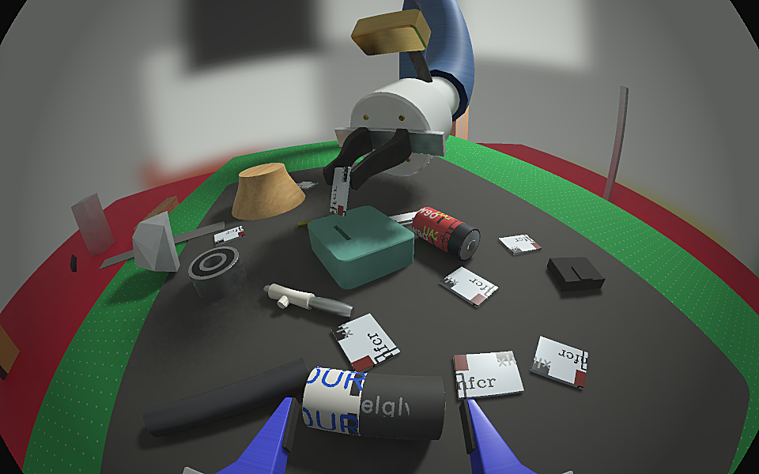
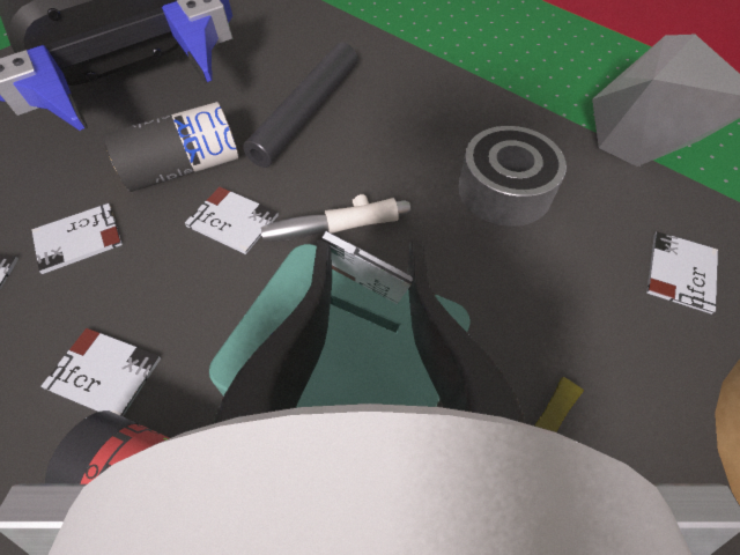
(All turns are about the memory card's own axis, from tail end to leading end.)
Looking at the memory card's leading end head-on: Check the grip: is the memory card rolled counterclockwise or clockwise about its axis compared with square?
counterclockwise
